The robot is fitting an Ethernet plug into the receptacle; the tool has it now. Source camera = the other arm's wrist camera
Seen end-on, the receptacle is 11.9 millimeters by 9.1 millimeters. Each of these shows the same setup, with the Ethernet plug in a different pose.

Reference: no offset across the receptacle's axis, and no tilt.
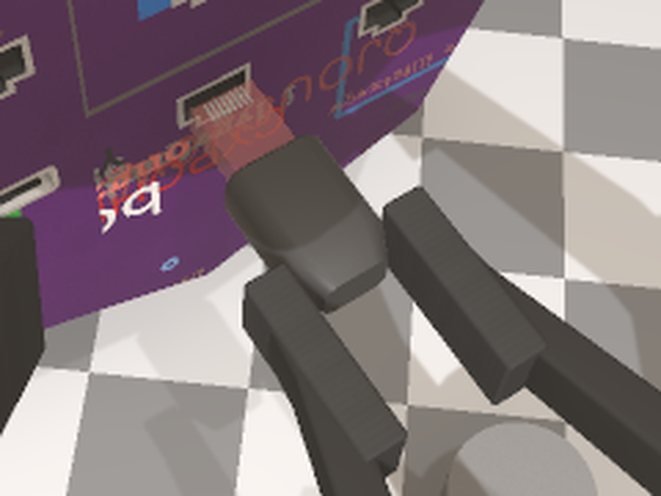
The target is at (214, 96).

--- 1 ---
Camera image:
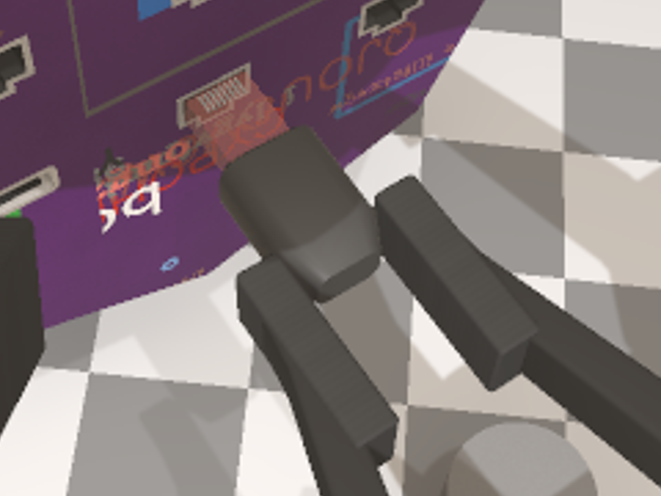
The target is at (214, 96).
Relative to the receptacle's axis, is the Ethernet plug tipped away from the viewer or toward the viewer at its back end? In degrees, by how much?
0°
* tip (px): (215, 96)
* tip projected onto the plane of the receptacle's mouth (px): (214, 95)
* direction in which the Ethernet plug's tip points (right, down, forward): [-0.56, -0.72, 0.42]

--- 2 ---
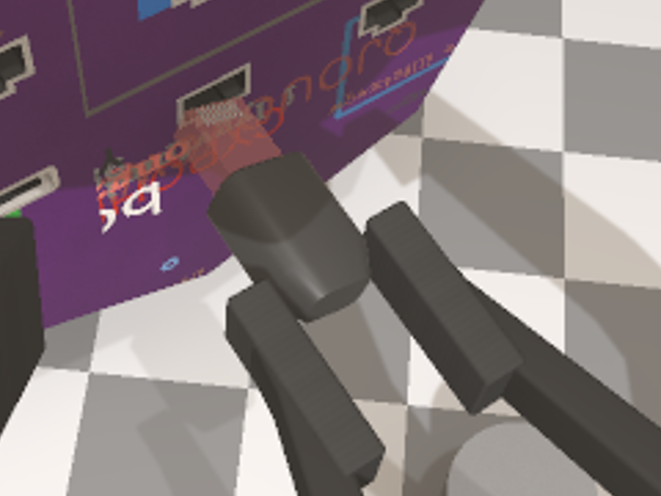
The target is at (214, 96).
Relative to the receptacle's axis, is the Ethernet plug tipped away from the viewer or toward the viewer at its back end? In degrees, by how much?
away, 2°
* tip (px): (206, 115)
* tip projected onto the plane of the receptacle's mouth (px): (205, 113)
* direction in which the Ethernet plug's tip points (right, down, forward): [-0.55, -0.74, 0.38]

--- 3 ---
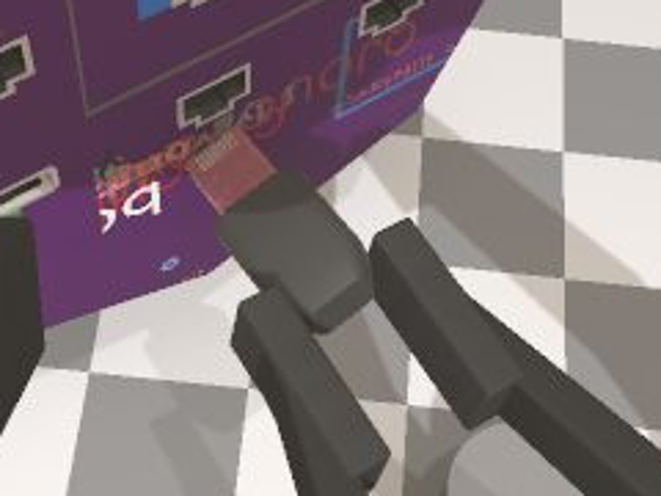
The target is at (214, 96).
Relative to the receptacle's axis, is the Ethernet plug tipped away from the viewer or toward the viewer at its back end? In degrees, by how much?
toward, 10°
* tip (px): (215, 153)
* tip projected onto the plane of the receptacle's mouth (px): (213, 149)
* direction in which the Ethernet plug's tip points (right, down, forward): [-0.56, -0.61, 0.56]

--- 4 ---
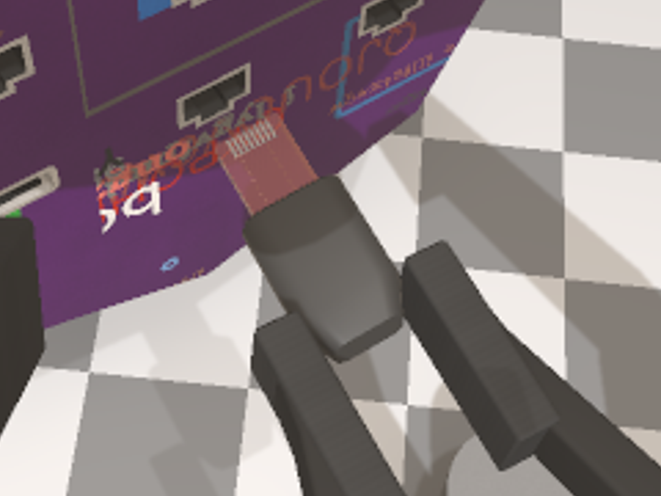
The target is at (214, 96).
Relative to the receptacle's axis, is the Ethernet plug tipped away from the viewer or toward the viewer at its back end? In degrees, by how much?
0°
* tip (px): (247, 136)
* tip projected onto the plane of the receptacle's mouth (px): (214, 91)
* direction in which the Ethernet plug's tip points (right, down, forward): [-0.49, -0.77, 0.41]

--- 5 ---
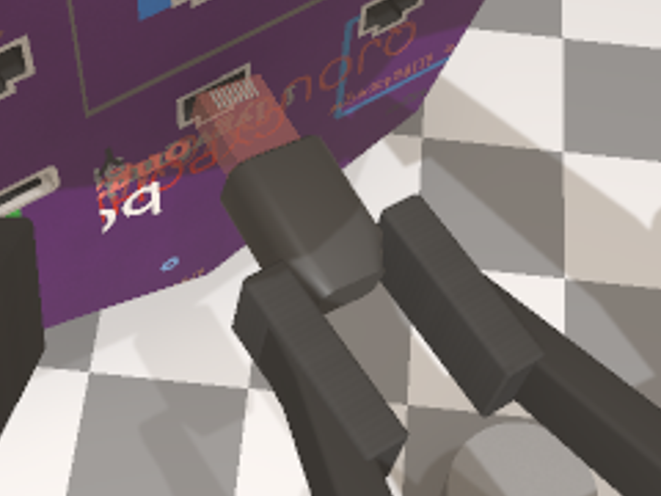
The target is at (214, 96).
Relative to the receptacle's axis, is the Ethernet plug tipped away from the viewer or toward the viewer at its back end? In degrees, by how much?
away, 3°
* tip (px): (224, 94)
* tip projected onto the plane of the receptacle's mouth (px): (214, 81)
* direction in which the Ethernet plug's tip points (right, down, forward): [-0.51, -0.78, 0.37]

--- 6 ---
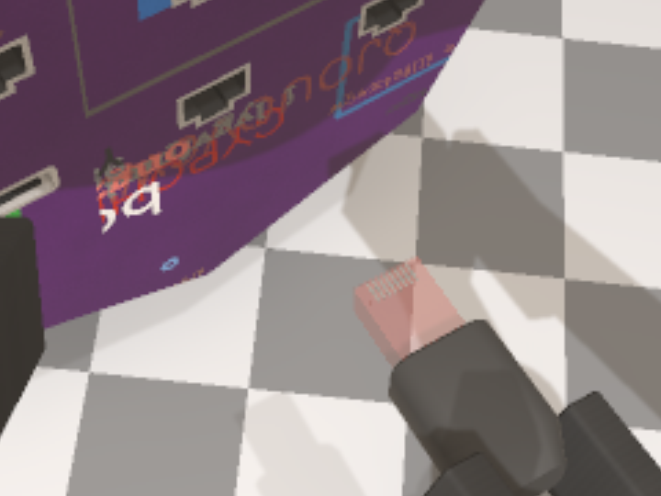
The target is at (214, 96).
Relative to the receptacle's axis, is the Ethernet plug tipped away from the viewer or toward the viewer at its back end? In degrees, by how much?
toward, 6°
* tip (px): (384, 282)
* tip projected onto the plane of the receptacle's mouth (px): (240, 92)
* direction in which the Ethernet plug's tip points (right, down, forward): [-0.51, -0.70, 0.50]

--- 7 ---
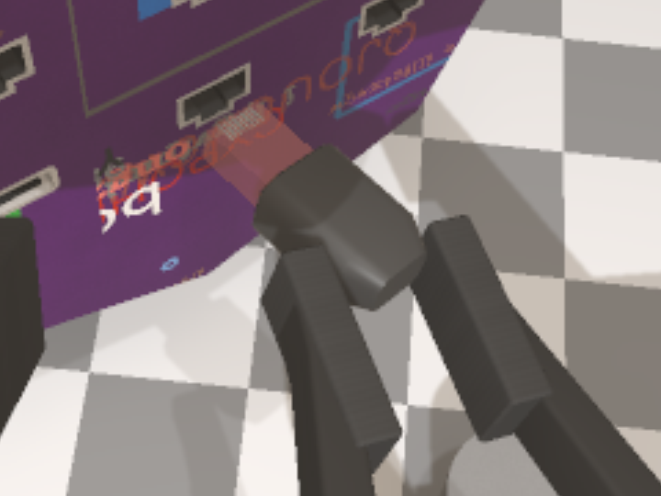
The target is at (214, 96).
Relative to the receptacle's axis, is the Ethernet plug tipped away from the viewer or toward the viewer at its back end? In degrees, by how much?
away, 3°
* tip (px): (228, 127)
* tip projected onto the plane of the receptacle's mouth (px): (215, 109)
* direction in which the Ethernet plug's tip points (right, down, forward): [-0.71, -0.62, 0.35]
